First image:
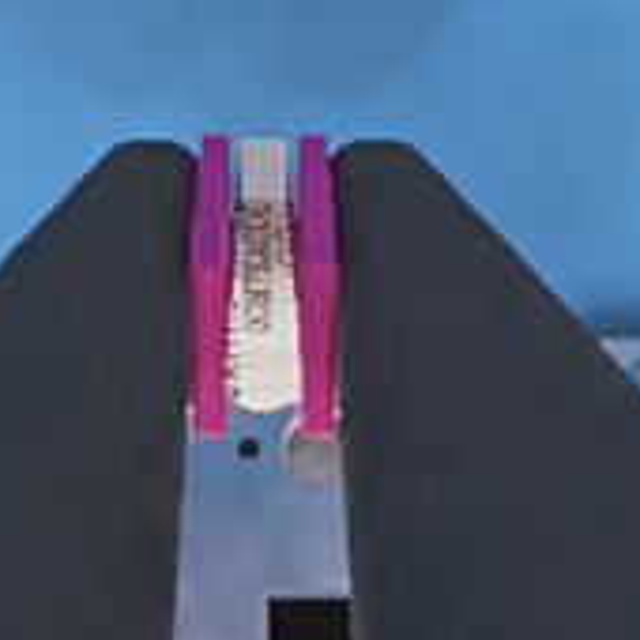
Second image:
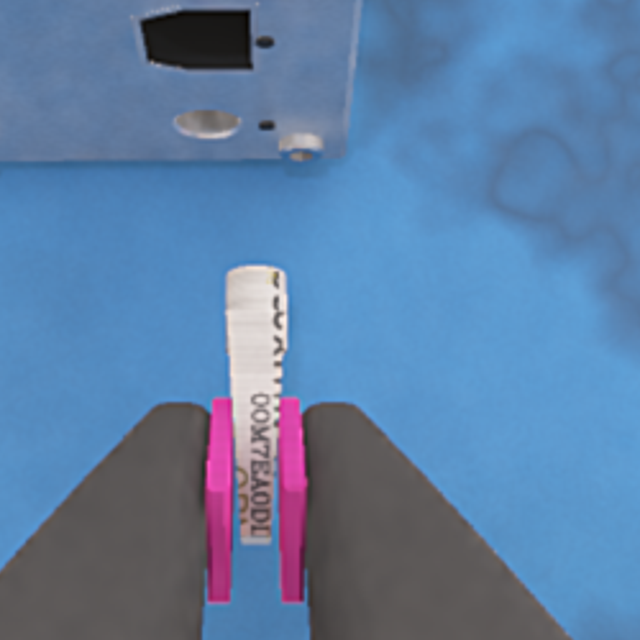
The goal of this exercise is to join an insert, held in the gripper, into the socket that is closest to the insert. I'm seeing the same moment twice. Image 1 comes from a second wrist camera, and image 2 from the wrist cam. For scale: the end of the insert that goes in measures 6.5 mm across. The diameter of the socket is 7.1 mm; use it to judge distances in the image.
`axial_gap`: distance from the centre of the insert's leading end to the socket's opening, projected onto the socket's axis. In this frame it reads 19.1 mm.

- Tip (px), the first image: [263, 375]
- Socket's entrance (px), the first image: [326, 448]
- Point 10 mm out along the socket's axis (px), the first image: [329, 393]
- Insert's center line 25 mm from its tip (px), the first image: [263, 201]
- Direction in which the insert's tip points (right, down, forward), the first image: [0.00, 0.59, 0.81]
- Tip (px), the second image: [255, 275]
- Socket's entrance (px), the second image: [207, 124]
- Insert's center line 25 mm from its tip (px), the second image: [255, 503]
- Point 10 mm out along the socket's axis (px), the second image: [207, 207]
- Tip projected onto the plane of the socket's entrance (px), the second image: [255, 112]
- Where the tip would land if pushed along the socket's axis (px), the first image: [263, 483]
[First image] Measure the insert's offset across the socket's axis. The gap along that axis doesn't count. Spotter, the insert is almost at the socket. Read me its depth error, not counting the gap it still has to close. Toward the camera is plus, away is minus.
+3.5 mm
